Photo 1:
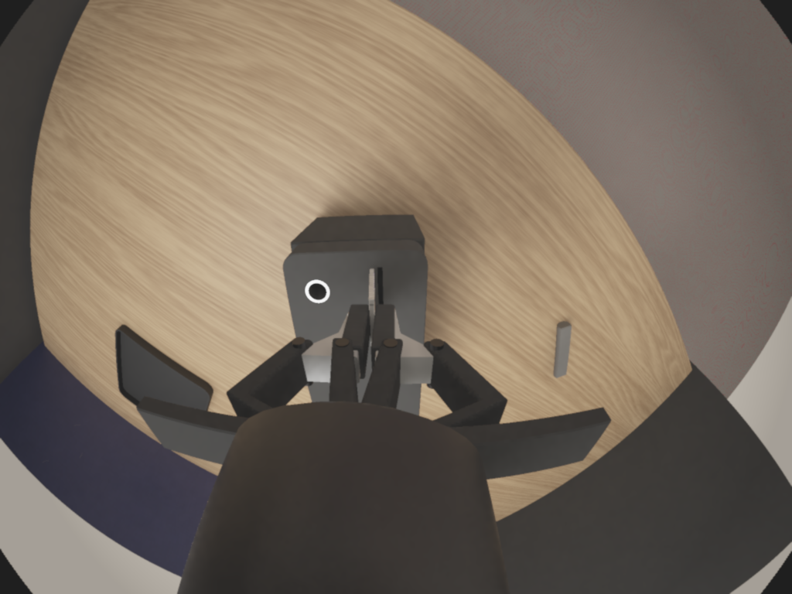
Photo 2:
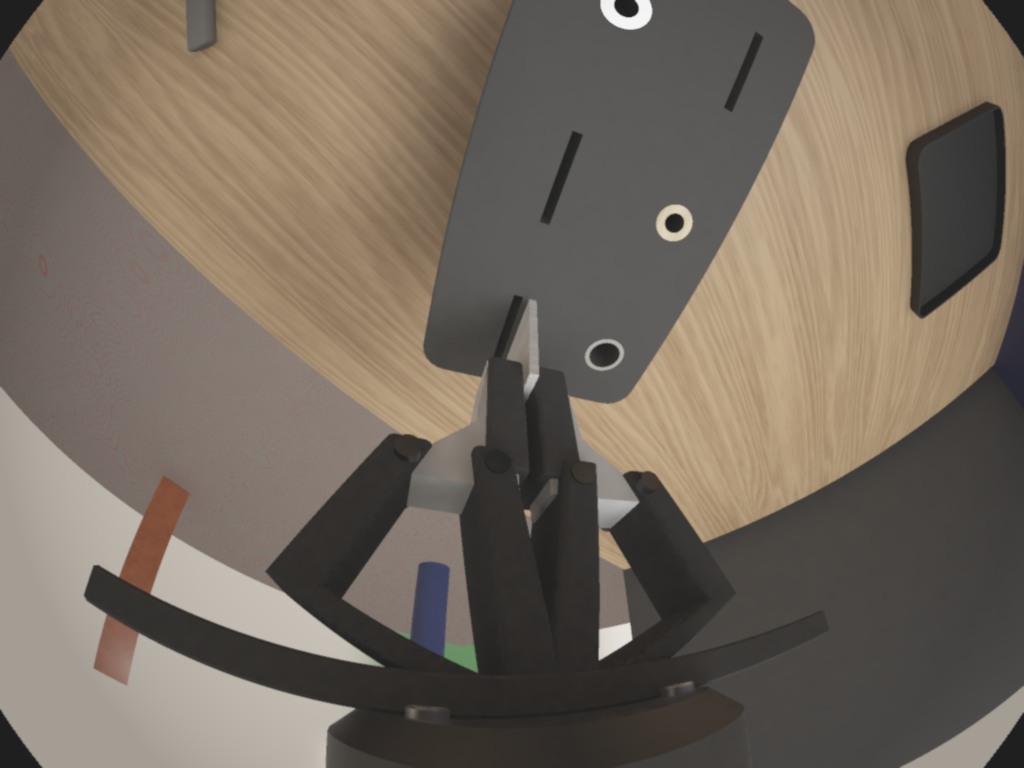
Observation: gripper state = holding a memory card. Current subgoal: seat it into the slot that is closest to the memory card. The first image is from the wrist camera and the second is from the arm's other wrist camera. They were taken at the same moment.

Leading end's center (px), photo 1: (372, 291)
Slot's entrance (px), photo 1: (380, 290)
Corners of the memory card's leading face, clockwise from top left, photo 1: (369, 268), (374, 268), (375, 312), (371, 312)
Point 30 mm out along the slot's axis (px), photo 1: (379, 322)
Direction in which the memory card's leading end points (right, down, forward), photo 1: [-0.07, -0.45, 0.89]
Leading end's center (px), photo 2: (519, 333)
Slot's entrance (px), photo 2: (506, 330)
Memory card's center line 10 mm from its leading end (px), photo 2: (519, 353)
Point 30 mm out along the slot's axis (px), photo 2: (505, 404)
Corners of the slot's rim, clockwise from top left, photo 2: (514, 294), (523, 296), (500, 362), (491, 360)
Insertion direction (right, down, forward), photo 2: [0.00, -0.68, 0.73]
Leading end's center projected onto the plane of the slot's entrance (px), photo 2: (519, 332)
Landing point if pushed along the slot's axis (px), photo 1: (372, 291)
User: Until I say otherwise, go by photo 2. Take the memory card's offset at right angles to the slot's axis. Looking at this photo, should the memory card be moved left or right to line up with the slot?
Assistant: It should be moved left.
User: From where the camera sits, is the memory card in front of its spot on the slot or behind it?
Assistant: behind
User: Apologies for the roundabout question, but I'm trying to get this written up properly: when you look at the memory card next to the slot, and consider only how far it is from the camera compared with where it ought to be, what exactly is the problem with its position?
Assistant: It's too far from the camera
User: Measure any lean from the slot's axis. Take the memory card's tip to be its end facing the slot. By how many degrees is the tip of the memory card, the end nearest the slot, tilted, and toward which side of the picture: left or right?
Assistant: 1.9° to the right
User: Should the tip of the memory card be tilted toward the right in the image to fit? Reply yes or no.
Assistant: no
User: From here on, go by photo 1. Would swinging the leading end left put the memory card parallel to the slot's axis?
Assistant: No
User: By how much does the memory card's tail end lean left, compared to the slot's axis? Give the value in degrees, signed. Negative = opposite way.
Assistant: -2.0
